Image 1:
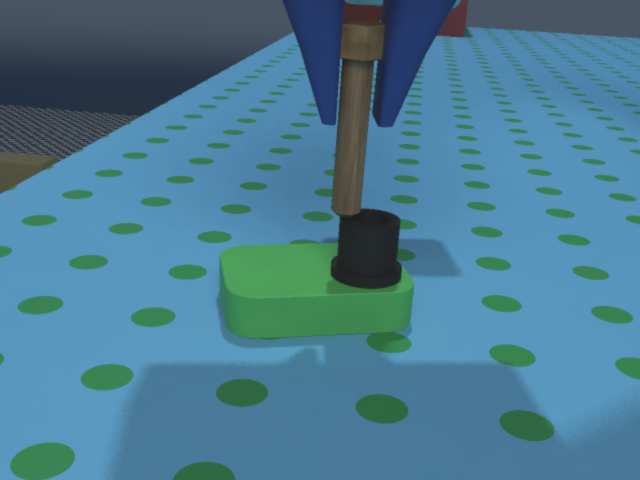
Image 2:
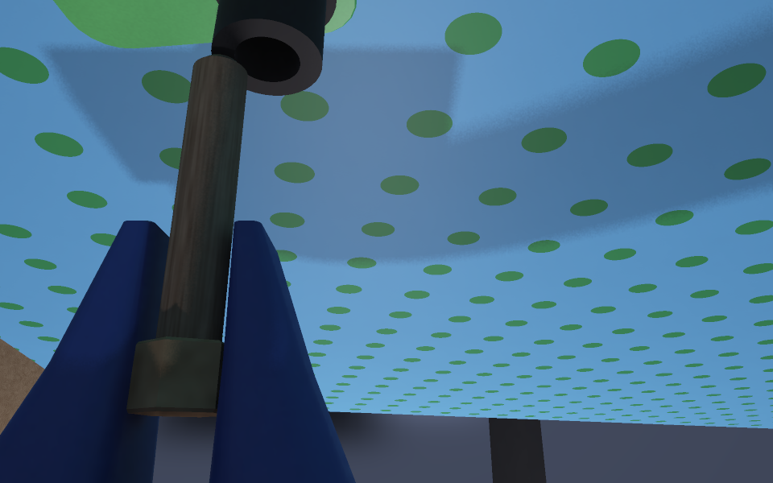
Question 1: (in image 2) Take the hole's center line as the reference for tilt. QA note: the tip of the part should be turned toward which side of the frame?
Right
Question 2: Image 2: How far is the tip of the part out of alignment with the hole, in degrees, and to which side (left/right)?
2 degrees, left
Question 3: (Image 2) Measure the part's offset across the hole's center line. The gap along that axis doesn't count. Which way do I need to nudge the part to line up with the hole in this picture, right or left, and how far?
Right, 8 mm
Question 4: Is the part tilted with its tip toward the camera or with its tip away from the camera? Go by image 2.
It's tilted 4° with its tip toward the camera.
